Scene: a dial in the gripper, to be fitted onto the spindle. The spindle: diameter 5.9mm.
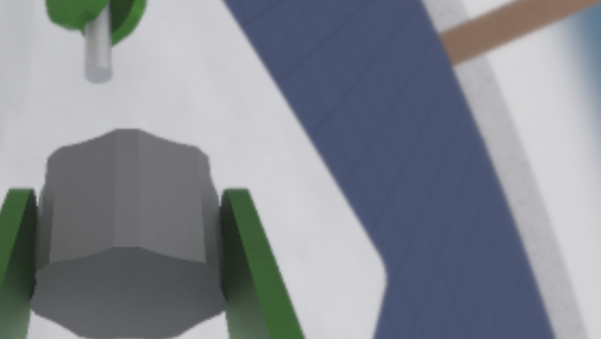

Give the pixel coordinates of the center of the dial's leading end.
[128, 187]
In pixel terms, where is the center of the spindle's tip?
[98, 75]
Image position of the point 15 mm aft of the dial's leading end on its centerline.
[128, 256]
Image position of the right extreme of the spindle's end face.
[112, 74]
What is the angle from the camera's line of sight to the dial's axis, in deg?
52
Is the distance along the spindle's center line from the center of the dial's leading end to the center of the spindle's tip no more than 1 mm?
No
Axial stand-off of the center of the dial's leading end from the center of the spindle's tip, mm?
29.2 mm
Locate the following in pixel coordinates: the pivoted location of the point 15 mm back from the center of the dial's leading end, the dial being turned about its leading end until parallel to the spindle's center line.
[132, 261]
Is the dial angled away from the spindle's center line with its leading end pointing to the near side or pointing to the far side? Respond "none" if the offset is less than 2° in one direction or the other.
Far side
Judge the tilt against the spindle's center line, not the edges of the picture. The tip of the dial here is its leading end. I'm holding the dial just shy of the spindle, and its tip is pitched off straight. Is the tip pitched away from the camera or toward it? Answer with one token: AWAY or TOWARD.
AWAY
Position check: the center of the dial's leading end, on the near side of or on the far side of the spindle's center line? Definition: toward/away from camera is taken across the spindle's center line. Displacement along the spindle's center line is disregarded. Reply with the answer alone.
Near side
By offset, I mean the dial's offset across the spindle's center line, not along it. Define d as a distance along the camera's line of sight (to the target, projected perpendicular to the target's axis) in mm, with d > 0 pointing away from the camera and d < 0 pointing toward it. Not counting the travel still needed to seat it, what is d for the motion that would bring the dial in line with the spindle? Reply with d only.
3.0
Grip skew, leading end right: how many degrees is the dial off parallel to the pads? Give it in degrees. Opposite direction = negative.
0
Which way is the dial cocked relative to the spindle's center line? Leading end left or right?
Right
